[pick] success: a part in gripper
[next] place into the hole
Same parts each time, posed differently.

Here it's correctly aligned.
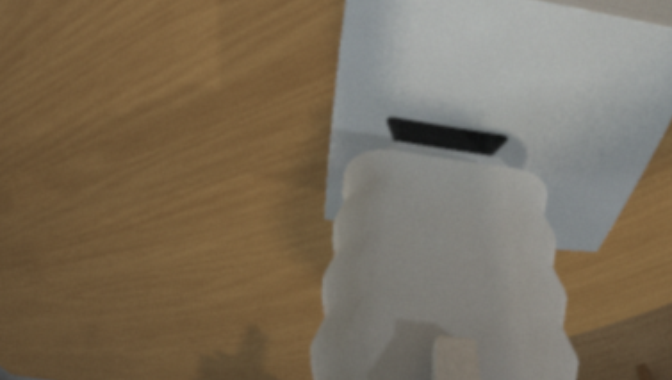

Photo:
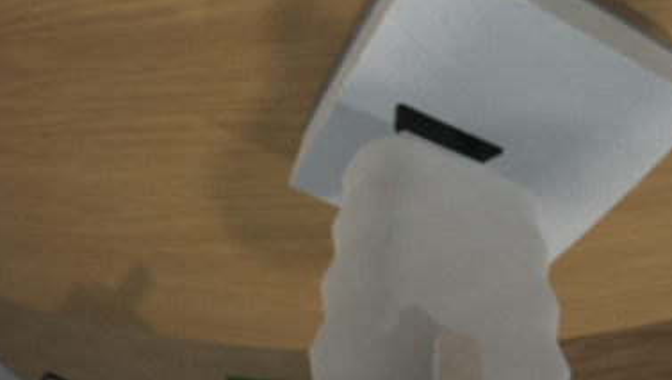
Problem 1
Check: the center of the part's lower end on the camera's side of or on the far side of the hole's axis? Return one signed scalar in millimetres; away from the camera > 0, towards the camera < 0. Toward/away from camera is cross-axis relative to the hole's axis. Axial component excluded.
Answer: 0

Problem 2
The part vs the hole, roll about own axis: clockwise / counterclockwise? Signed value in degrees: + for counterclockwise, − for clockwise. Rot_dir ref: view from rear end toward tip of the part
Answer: 0

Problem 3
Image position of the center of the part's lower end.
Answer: (444, 160)

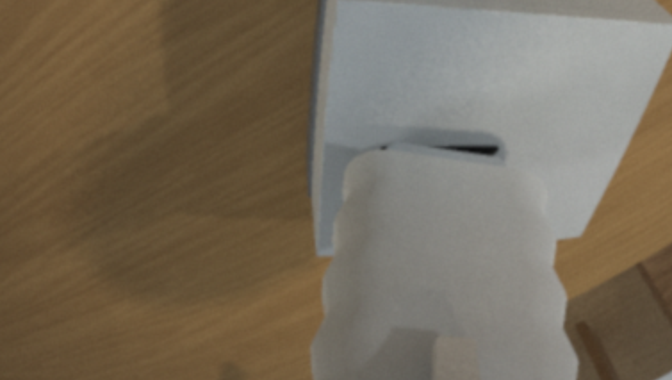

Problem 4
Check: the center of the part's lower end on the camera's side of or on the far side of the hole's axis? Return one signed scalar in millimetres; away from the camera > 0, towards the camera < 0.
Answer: -2

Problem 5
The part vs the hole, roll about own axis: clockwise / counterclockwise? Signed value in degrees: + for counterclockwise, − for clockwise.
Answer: 0

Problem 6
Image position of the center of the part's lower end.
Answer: (445, 160)

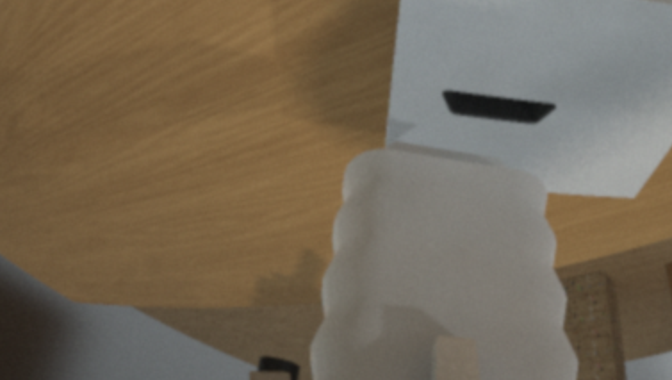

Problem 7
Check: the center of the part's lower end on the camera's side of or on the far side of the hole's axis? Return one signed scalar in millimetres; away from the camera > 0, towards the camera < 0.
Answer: -2

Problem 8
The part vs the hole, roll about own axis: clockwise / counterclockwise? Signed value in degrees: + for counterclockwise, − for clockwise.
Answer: -4

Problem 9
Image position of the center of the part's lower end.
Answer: (445, 160)

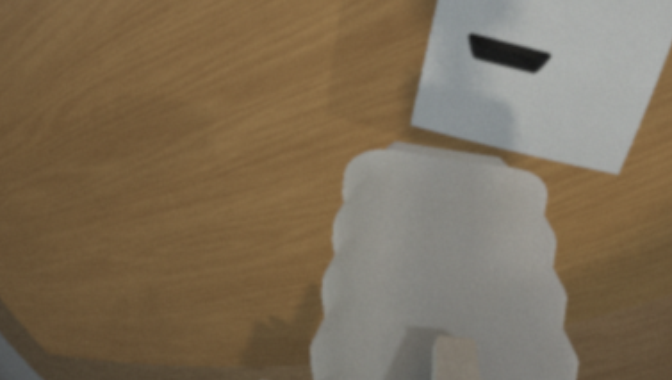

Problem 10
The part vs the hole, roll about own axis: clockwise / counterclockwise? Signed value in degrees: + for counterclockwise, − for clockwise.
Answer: 0

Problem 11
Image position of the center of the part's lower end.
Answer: (445, 160)

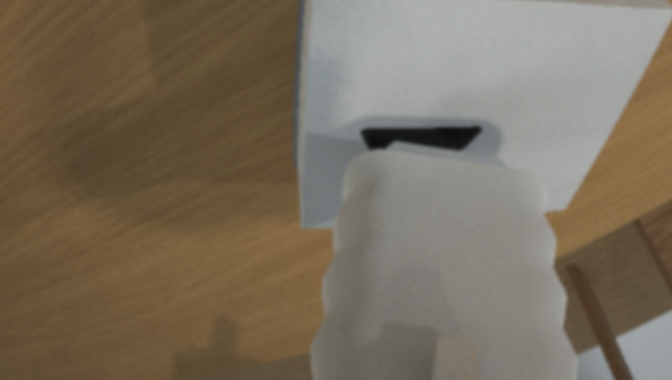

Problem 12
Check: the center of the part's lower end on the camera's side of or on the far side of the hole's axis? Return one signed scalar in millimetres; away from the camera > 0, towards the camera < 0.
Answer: +2

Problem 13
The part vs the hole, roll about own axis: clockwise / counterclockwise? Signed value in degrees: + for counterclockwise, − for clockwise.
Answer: 0

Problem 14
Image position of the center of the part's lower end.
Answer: (445, 160)

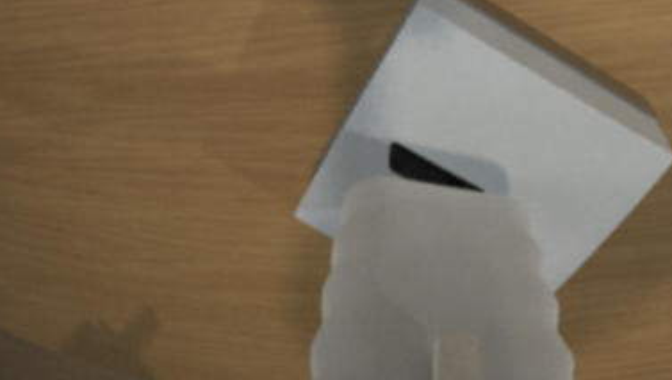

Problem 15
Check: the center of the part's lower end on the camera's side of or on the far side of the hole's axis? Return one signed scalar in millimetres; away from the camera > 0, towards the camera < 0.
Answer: -5

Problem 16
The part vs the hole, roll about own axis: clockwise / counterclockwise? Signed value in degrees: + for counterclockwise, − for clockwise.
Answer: +18

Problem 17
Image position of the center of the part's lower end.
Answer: (436, 197)

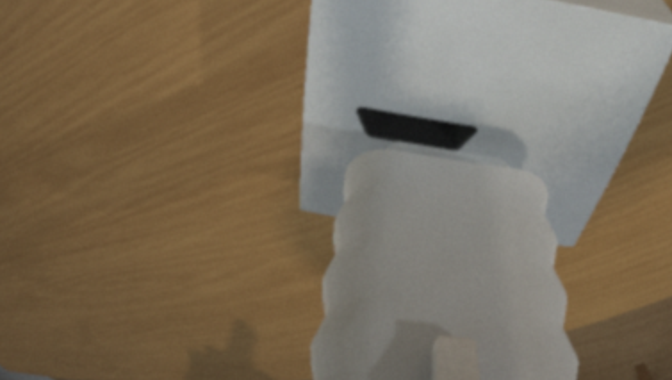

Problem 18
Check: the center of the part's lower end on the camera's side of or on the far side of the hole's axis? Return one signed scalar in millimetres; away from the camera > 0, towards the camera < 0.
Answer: +1

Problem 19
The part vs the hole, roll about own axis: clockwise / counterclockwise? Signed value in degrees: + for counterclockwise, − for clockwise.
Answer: 0

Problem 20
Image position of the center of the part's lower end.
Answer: (446, 160)
